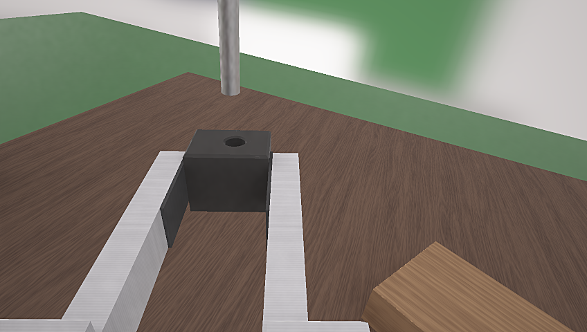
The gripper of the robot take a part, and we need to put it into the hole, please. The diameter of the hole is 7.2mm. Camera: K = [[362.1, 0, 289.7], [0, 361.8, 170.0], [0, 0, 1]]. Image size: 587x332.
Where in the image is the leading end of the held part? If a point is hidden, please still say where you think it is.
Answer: (230, 91)

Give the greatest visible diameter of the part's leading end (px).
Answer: 19 px

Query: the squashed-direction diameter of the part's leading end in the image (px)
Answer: 7 px

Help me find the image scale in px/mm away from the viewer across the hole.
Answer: 1.2

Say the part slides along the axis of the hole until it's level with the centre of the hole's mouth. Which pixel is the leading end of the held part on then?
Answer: (232, 123)

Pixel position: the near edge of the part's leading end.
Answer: (230, 95)

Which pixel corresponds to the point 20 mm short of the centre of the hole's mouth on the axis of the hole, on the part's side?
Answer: (231, 86)

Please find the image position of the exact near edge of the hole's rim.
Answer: (235, 145)

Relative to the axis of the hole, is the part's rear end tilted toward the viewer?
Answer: Yes

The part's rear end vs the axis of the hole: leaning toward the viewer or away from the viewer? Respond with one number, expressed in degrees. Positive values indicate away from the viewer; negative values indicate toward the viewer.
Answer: -5

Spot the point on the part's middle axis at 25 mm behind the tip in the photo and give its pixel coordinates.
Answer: (228, 21)

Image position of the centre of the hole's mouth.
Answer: (235, 141)

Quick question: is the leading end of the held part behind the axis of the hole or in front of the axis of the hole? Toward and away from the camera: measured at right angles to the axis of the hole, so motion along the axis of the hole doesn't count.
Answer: Behind

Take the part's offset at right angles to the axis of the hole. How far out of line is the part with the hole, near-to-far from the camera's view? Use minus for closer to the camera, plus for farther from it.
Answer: +15.8 mm

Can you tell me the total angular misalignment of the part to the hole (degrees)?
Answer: 5°
